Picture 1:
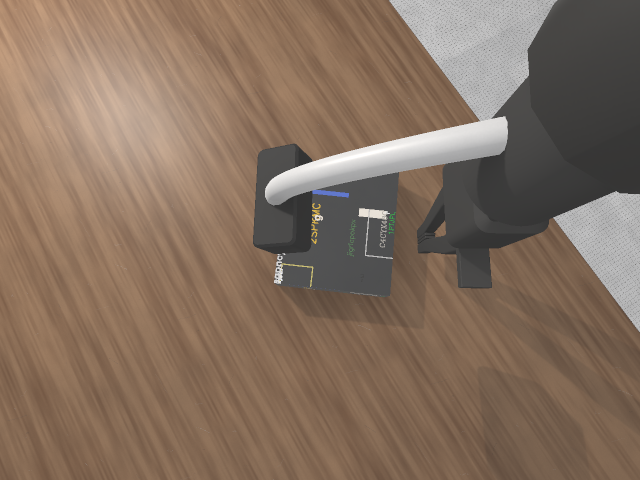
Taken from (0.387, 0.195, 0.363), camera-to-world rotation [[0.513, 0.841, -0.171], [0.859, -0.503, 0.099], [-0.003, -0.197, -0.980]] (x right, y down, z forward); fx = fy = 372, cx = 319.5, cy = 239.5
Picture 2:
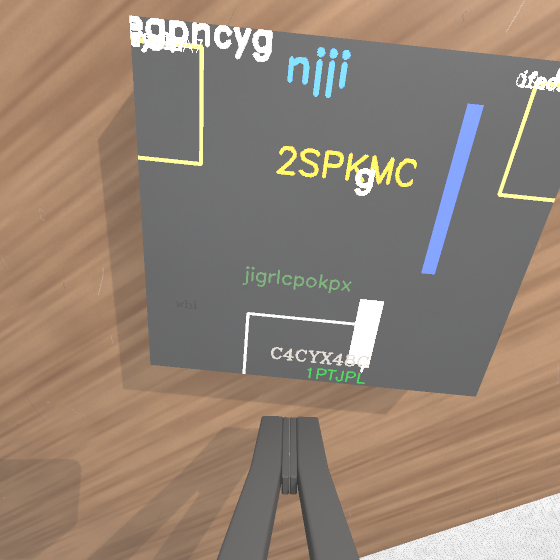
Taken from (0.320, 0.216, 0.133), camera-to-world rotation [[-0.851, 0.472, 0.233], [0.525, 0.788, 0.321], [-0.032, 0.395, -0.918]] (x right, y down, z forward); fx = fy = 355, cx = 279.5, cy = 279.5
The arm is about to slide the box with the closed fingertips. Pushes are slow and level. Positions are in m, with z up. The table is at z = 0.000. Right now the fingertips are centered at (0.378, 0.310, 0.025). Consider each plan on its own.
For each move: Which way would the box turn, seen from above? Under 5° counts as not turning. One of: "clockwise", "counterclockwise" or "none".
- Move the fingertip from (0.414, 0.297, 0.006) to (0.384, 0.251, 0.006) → clockwise
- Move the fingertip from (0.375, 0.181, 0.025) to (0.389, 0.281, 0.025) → counterclockwise
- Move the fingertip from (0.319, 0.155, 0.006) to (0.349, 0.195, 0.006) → counterclockwise
